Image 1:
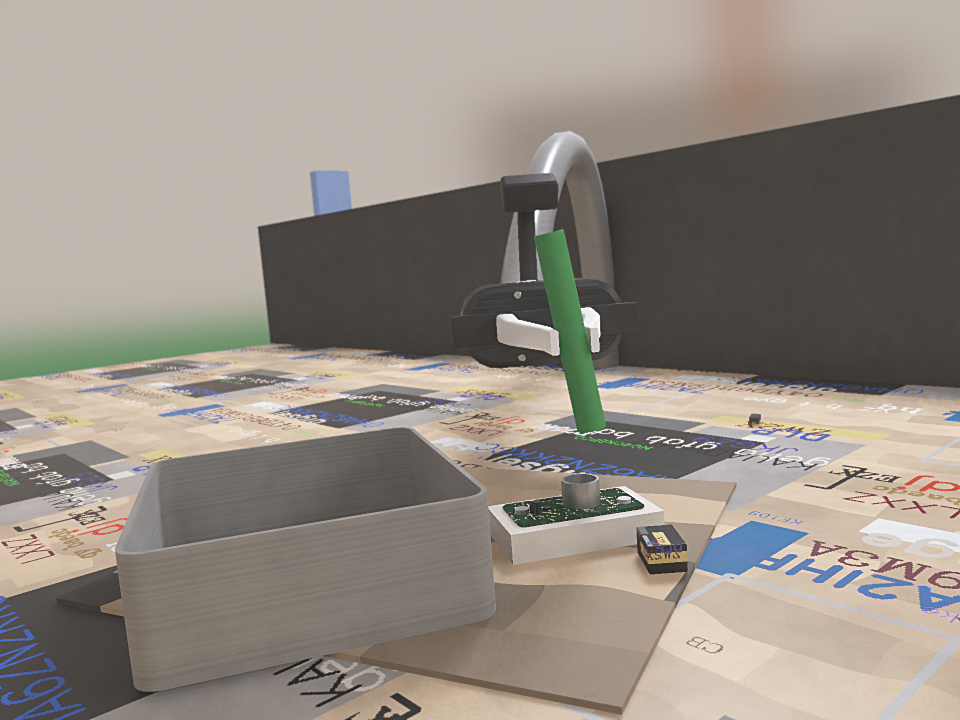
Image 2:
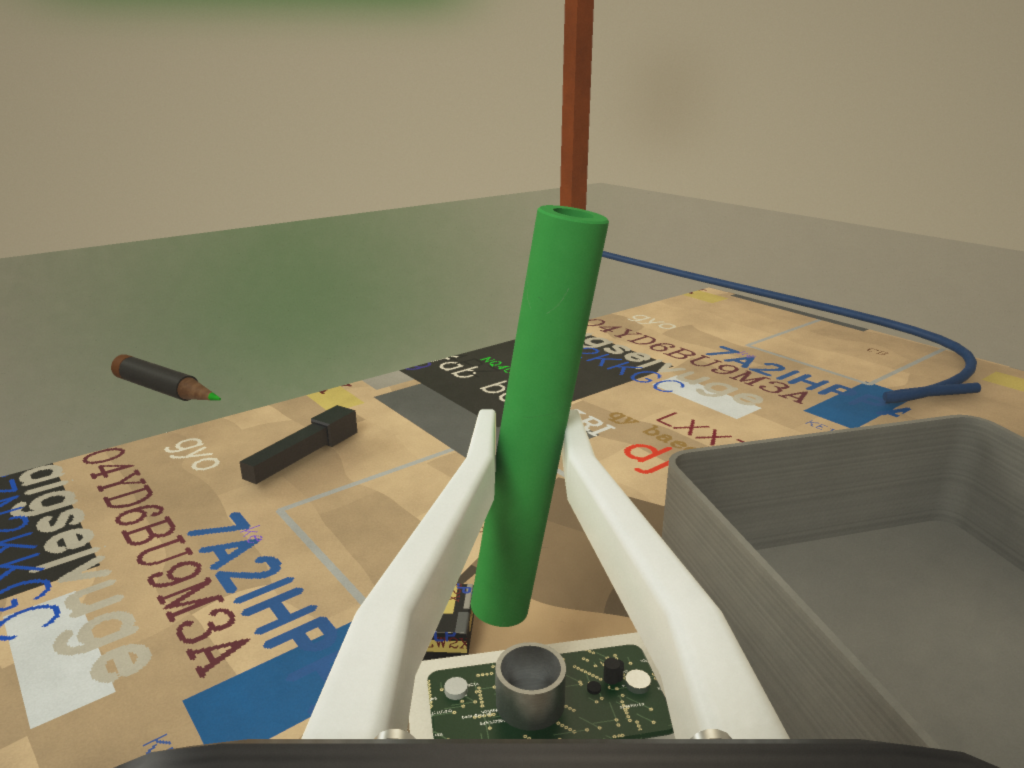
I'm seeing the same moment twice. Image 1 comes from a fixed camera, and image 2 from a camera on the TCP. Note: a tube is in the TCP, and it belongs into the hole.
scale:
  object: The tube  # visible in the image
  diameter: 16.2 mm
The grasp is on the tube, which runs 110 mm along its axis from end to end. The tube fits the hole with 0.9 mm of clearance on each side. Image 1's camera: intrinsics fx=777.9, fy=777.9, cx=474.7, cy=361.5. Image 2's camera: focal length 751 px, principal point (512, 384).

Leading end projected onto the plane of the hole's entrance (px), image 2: (500, 679)
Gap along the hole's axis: 26.6 mm
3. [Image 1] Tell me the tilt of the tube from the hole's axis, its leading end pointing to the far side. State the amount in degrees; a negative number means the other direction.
1.9
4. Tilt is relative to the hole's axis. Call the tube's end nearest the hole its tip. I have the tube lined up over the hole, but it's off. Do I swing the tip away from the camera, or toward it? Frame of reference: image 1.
Toward the camera.
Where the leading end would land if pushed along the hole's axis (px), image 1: (594, 474)
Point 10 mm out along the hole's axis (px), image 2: (531, 640)
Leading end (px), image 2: (499, 606)
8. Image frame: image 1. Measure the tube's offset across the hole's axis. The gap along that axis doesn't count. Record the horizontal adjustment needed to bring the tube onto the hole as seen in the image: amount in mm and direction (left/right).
8.1 mm left
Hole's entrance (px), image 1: (579, 478)
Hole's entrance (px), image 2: (530, 667)
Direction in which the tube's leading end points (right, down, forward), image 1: [0.23, 0.96, 0.14]
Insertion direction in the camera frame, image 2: [0.00, 0.92, 0.39]
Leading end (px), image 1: (591, 428)
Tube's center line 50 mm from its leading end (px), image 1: (572, 341)
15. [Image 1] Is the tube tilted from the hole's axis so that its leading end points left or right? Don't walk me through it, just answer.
Right
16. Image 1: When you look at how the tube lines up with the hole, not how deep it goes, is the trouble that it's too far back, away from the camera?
Yes
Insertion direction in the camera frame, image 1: [0.08, 0.99, 0.13]
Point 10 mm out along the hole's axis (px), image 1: (578, 461)
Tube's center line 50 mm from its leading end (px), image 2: (529, 449)
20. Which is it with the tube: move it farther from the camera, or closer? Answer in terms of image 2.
Move it farther from the camera, 5.0 mm.
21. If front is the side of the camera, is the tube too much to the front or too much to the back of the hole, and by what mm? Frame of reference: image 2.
Too much to the front, 5.0 mm.
